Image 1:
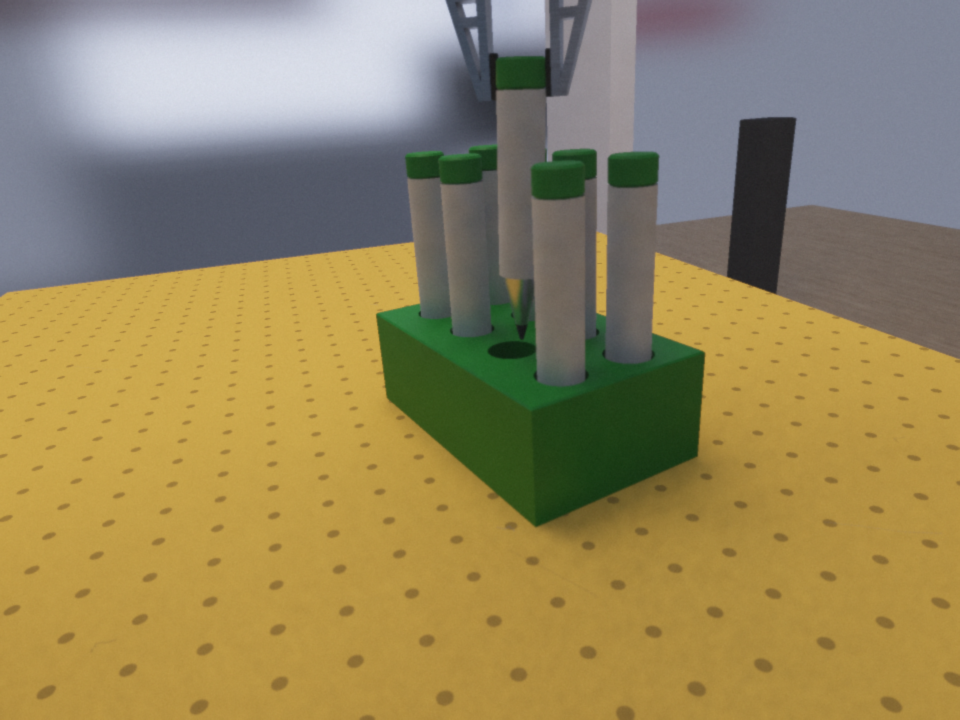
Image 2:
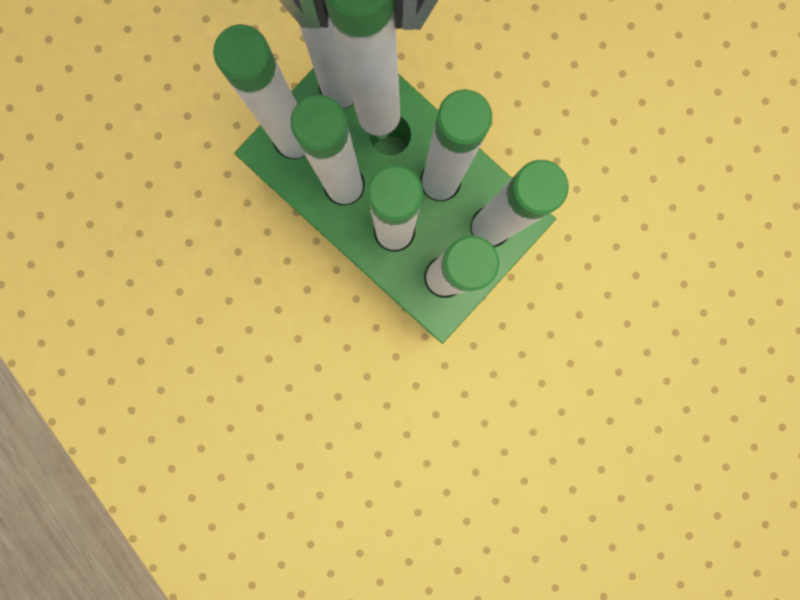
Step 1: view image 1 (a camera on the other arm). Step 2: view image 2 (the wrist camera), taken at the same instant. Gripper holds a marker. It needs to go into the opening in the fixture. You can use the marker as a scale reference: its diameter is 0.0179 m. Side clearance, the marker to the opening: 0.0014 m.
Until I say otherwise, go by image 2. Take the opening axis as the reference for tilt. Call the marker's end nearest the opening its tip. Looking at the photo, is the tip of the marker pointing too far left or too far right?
It's pointing too far right.
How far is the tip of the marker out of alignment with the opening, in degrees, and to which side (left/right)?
2 degrees, right
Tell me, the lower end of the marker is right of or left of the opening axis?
Left
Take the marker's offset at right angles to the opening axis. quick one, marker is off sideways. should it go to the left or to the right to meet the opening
to the right
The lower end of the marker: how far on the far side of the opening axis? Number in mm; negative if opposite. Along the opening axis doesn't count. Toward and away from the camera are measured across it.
-3.5
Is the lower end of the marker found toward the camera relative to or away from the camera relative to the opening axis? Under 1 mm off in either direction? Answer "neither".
Toward
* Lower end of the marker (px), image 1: [521, 339]
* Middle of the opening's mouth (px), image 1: [512, 349]
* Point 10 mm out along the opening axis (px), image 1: [511, 327]
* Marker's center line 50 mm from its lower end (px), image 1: [521, 218]
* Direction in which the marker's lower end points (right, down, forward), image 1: [0.03, 0.92, 0.39]
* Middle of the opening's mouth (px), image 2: [390, 134]
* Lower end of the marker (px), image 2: [383, 139]
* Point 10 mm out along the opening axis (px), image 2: [390, 126]
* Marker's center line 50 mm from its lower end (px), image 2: [374, 89]
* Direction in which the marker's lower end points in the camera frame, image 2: [0.02, 0.01, 1.00]
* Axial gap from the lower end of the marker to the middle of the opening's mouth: 3.7 mm
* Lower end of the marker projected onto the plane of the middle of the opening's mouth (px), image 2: [383, 141]
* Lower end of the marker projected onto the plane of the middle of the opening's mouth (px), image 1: [522, 347]
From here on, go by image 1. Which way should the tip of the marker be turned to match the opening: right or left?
Right
